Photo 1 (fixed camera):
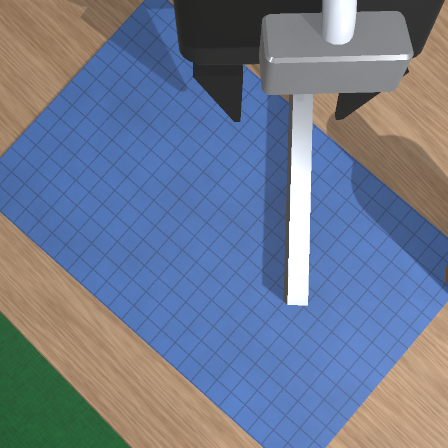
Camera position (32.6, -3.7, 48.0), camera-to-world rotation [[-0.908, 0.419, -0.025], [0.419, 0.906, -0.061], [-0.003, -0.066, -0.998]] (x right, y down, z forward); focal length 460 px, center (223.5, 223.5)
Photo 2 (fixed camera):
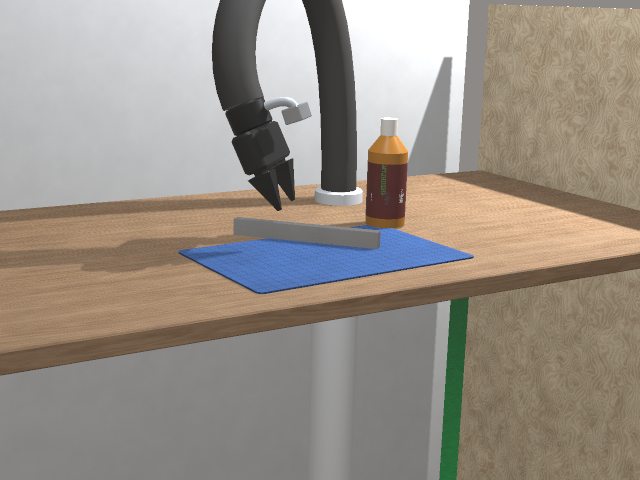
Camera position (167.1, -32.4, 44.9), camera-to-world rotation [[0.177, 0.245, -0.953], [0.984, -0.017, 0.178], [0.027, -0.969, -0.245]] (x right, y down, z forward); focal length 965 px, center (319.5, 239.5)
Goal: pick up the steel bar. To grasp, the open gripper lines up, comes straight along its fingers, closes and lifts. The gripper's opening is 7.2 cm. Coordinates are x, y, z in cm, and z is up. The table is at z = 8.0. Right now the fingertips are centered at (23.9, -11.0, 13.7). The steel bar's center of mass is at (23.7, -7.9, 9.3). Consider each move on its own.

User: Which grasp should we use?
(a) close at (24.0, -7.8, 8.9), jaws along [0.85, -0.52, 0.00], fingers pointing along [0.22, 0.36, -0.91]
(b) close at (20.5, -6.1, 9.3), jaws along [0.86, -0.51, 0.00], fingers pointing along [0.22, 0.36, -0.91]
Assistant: (a)

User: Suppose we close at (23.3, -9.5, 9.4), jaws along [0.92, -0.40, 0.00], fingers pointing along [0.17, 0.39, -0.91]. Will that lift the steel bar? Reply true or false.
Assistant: true

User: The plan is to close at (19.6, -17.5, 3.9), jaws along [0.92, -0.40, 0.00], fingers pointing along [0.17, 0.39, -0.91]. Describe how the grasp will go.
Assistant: A finger hits the table on the way in.
